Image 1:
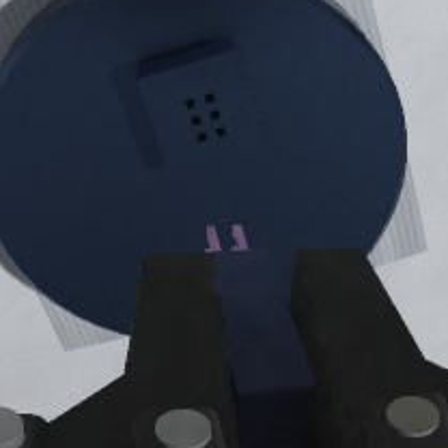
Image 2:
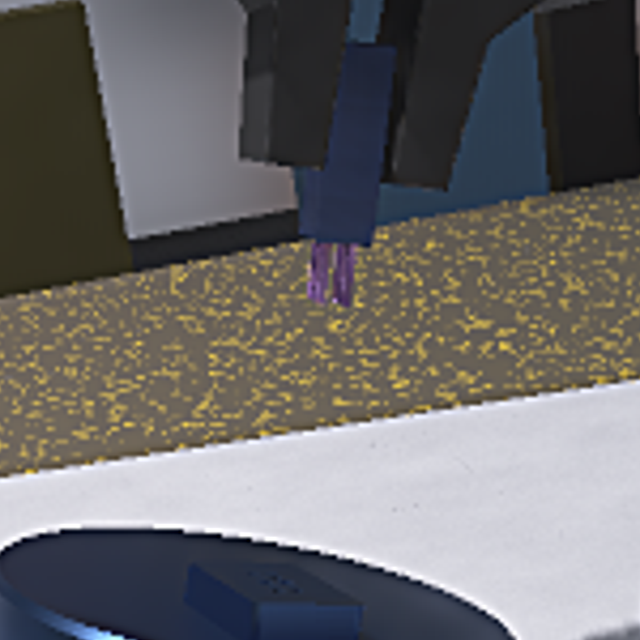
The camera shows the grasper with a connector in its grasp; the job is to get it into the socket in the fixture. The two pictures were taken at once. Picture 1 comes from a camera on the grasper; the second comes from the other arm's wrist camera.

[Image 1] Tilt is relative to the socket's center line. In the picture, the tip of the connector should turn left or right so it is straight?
right
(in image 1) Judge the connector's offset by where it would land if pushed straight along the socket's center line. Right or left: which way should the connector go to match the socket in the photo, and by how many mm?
Right, 0.7 mm
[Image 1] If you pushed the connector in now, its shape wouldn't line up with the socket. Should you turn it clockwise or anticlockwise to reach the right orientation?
Turn it anticlockwise.
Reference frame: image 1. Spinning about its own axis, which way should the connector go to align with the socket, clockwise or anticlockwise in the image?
It should go anticlockwise.
